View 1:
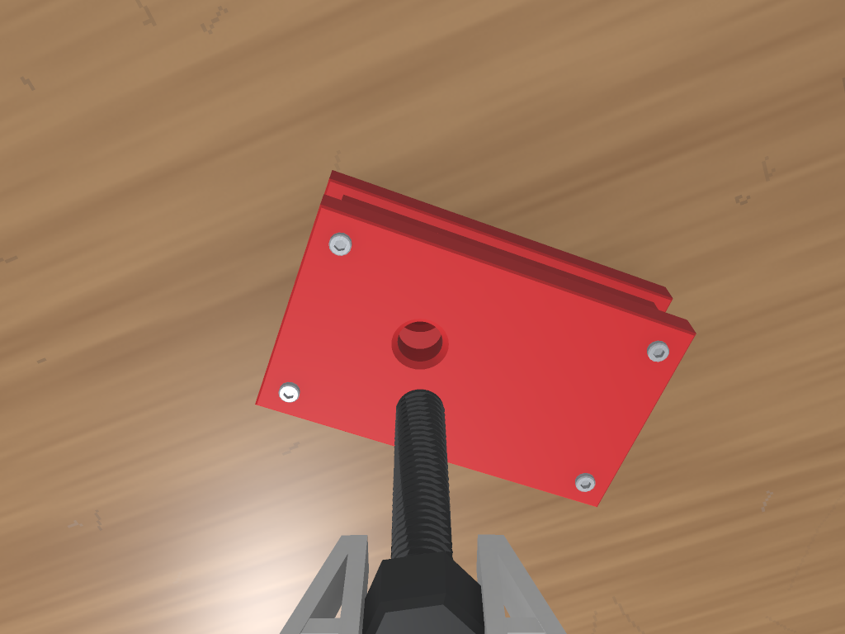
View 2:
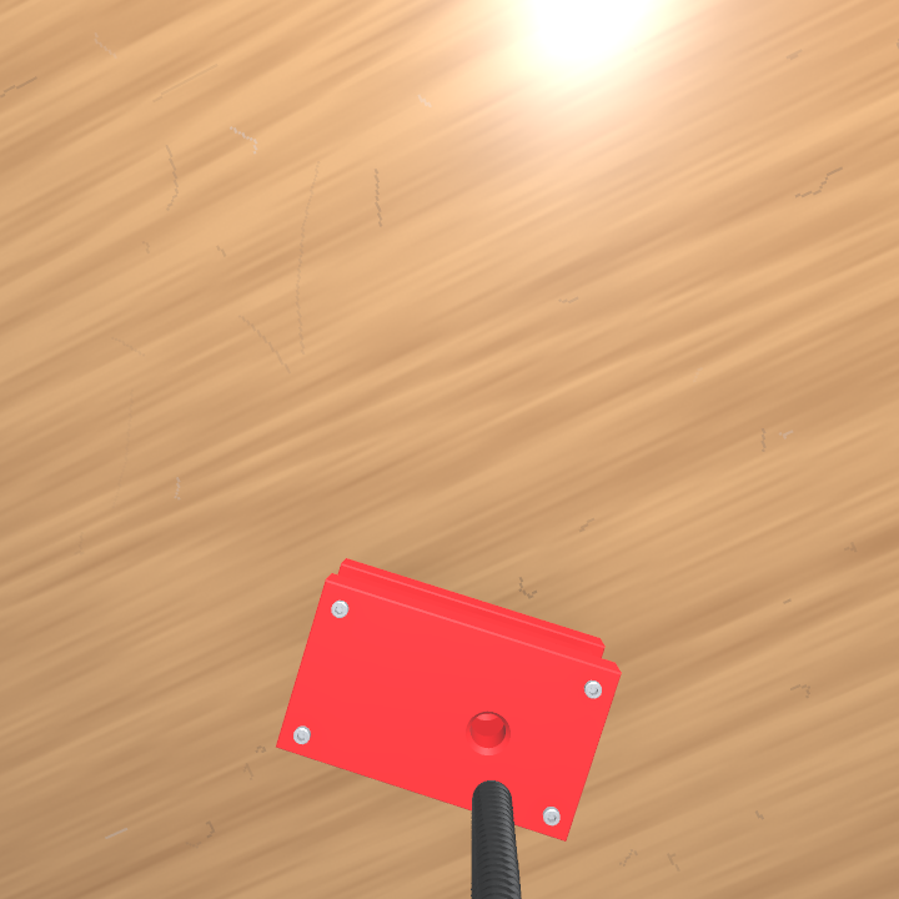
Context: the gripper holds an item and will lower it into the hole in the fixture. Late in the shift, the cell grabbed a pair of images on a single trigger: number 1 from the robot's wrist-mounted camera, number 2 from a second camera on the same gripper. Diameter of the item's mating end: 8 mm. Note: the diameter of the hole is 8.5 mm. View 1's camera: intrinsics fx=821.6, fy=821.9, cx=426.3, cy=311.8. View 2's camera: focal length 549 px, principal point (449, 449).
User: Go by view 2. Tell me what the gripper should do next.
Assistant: It's lined up and straight, so guide it straight in.
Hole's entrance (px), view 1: (420, 344)
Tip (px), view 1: (420, 408)
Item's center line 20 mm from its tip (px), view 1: (421, 485)
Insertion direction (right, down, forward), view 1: [-0.01, -0.43, 0.90]
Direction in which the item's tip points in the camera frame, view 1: [-0.01, -0.43, 0.90]
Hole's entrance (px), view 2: (488, 733)
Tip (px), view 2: (491, 798)
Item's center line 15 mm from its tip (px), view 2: (494, 857)
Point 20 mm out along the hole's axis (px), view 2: (491, 788)
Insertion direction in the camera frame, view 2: [0.04, -0.04, 1.00]
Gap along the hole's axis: 22.7 mm
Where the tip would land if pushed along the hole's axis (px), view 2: (488, 734)
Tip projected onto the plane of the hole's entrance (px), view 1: (420, 343)
